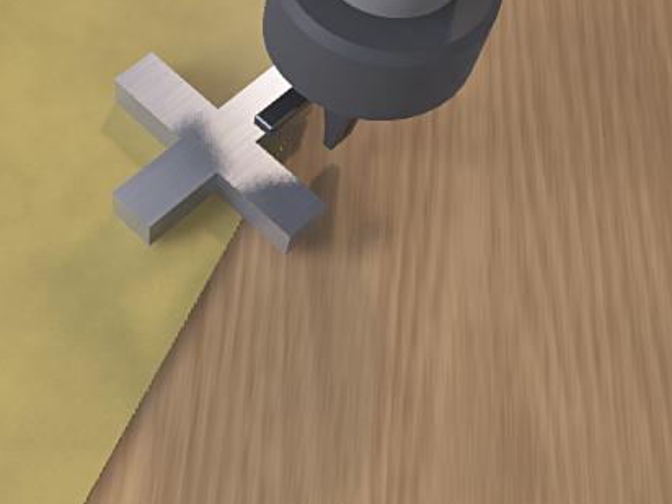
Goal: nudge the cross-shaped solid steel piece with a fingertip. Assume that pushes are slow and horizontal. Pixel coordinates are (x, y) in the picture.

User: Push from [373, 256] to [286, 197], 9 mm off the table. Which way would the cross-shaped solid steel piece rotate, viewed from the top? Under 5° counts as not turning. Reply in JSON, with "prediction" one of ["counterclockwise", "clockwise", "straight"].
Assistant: {"prediction": "straight"}
